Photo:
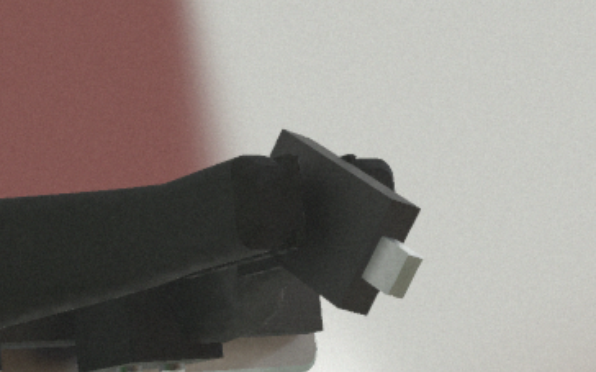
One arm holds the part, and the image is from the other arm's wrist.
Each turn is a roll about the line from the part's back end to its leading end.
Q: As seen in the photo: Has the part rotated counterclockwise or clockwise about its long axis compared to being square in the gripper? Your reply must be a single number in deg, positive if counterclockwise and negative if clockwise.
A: -13.6
